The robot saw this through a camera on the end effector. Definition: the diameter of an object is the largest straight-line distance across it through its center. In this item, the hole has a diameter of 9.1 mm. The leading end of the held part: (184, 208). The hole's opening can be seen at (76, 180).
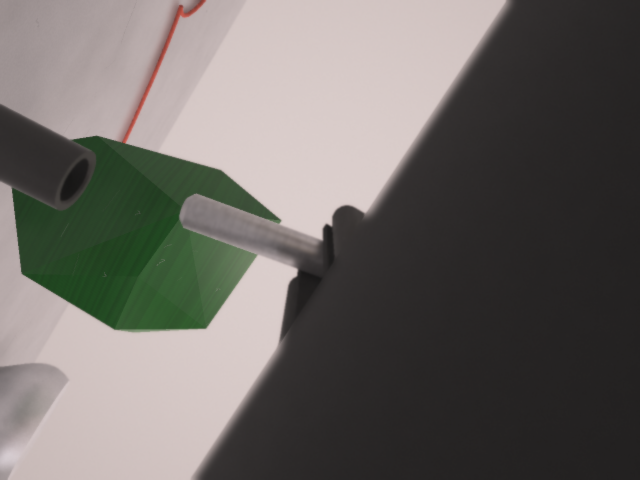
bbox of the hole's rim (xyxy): [61, 159, 90, 202]
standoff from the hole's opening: 16 mm
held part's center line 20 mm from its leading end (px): (262, 237)
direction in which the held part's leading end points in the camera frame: [-0.94, -0.34, -0.07]
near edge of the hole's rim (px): (67, 177)
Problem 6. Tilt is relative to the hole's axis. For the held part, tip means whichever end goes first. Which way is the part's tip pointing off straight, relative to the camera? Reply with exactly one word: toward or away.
away
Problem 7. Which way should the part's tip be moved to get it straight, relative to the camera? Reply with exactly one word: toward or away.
toward
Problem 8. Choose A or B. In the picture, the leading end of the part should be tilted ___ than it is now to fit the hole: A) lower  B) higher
B
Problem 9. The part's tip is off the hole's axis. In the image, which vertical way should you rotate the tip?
Up
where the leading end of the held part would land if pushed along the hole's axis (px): (120, 175)
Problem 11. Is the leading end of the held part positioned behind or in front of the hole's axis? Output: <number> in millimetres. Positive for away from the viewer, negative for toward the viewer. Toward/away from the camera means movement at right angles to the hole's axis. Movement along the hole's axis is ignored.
23
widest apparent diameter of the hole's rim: 49 px
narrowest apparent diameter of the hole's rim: 18 px
